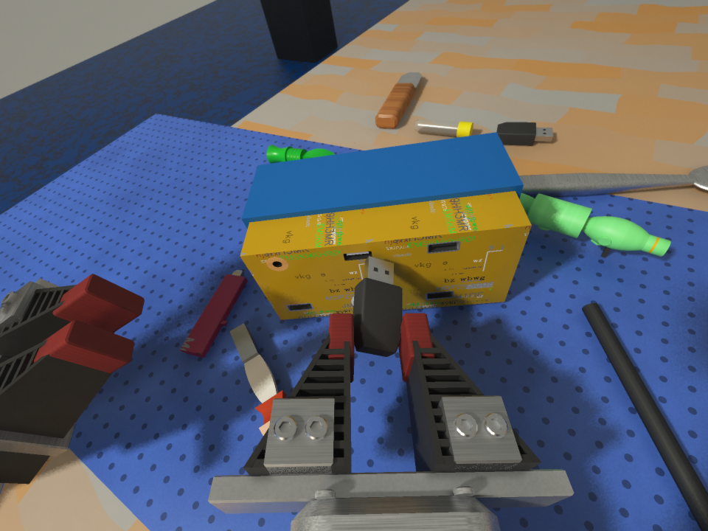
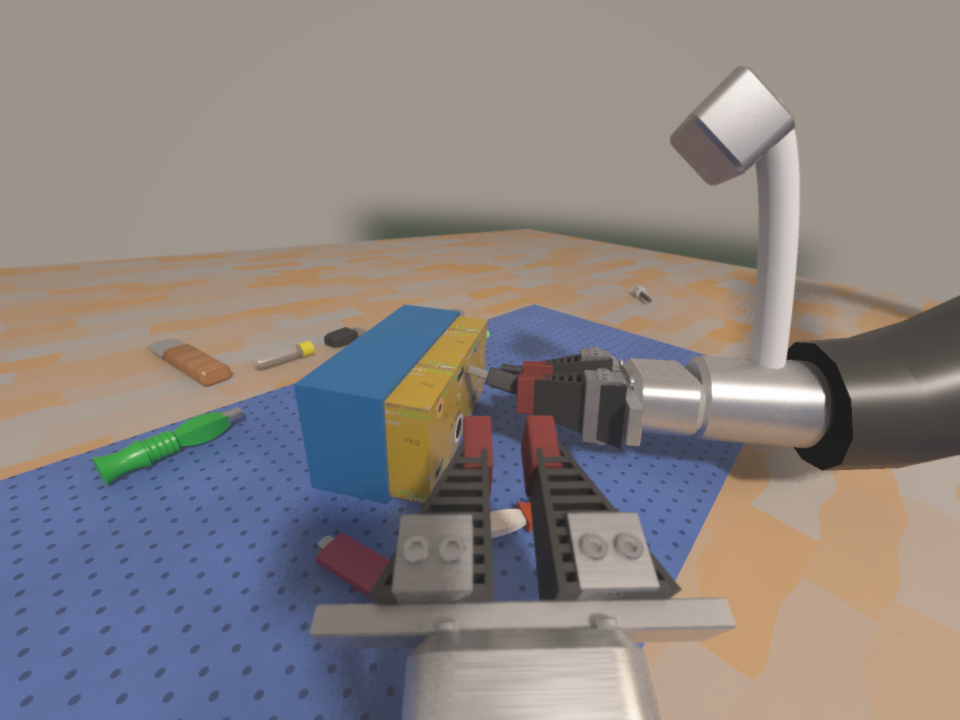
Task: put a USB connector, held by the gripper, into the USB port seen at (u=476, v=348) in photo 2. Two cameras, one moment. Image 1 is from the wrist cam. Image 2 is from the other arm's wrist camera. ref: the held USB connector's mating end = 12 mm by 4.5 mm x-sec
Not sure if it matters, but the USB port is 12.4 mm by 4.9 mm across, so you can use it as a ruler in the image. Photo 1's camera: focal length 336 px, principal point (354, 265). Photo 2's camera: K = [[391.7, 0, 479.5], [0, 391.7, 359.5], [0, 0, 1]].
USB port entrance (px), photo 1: (443, 247)
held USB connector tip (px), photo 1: (379, 261)
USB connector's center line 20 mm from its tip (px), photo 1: (377, 304)
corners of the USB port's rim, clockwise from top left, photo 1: (428, 244), (458, 241), (457, 249), (428, 252)
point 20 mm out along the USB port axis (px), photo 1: (452, 285)
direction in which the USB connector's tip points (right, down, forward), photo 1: [0.07, -0.87, 0.50]
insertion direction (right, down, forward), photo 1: [0.00, -0.78, 0.63]
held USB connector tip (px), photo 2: (470, 369)
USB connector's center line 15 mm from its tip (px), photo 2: (494, 378)
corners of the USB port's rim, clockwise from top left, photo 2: (478, 341), (478, 348), (473, 355), (473, 348)
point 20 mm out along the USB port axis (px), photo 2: (507, 352)
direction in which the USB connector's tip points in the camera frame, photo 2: [-0.93, -0.31, 0.20]
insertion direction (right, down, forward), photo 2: [-0.97, -0.14, 0.18]
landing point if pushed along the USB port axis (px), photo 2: (464, 368)
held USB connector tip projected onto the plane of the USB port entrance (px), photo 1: (379, 256)
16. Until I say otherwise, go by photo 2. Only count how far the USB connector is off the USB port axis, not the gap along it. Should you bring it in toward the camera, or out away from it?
Out away from it
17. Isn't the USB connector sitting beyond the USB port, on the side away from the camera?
No
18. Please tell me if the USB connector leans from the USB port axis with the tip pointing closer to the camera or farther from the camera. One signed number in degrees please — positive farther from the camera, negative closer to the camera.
1.3
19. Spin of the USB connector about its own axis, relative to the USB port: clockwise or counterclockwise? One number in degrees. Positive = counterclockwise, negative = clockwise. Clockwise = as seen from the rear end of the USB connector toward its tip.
-32.6
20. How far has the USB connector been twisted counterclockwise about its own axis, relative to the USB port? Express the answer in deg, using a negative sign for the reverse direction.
-32.6
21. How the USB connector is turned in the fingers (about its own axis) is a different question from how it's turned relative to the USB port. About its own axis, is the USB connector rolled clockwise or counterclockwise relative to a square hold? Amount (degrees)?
22.1 degrees clockwise
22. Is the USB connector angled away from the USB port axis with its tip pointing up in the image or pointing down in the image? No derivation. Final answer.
up
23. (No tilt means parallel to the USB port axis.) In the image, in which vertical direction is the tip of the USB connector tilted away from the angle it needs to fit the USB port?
Up
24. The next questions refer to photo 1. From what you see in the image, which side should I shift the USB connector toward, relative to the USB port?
The right
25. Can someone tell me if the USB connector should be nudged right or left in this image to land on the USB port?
It should be nudged right.
